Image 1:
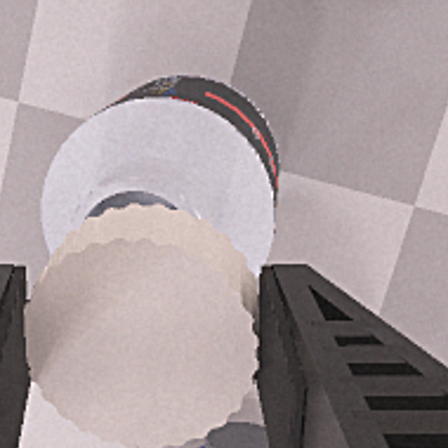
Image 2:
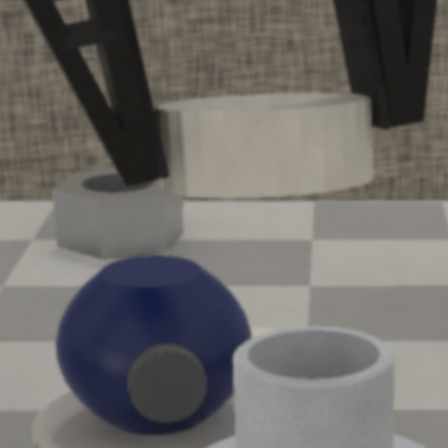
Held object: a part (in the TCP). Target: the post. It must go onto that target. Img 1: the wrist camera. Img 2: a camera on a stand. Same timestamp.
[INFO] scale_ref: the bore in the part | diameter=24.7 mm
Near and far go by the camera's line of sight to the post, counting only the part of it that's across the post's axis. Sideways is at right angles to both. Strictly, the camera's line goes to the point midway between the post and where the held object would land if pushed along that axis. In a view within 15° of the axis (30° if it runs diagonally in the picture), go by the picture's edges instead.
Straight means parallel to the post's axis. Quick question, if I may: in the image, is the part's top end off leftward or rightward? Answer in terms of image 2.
It is off 2° leftward.
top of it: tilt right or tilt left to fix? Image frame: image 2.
right
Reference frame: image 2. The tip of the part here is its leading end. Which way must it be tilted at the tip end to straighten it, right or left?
left
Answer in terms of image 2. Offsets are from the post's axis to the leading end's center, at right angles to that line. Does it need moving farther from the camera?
Yes.
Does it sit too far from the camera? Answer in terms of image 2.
No.
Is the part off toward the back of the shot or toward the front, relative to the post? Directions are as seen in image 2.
Toward the front
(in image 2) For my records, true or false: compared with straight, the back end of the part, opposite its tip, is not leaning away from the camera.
False
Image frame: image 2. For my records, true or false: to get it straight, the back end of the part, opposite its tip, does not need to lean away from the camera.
True
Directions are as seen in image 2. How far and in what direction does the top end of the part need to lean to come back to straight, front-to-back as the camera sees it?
8° toward the camera
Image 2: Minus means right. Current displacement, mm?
6.3 mm
